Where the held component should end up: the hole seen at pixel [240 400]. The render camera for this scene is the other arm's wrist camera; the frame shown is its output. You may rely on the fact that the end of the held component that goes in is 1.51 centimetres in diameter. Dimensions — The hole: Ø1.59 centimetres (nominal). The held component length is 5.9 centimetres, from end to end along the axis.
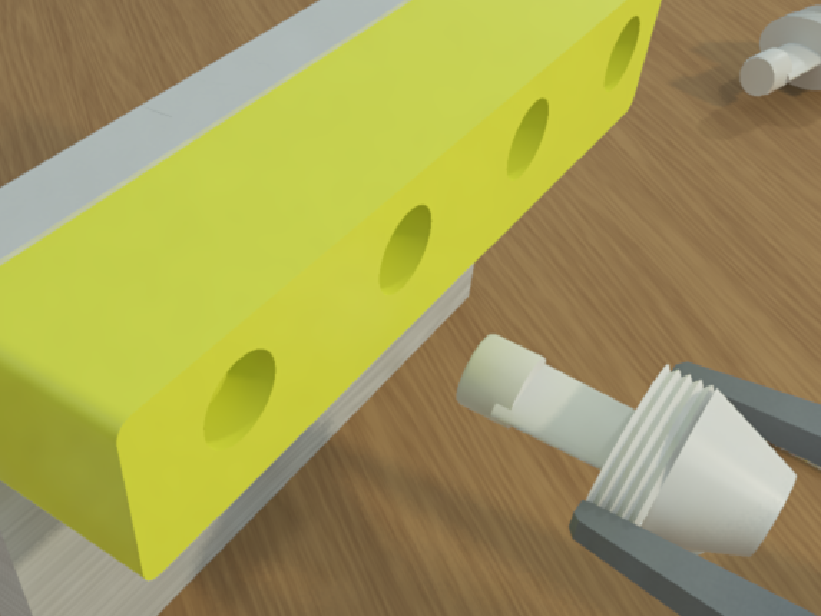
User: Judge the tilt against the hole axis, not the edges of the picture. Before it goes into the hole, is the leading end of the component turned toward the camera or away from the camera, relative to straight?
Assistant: toward

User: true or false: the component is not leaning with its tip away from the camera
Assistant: true

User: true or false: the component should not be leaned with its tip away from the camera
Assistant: false

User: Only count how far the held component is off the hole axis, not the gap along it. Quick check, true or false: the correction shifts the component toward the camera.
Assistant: True

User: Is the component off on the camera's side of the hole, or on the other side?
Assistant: the other side

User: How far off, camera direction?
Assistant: 62 mm too far from the camera.

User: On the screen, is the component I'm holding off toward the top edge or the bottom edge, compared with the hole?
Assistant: top

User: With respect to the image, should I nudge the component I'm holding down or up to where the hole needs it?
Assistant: down

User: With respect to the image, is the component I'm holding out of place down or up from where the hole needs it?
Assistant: up
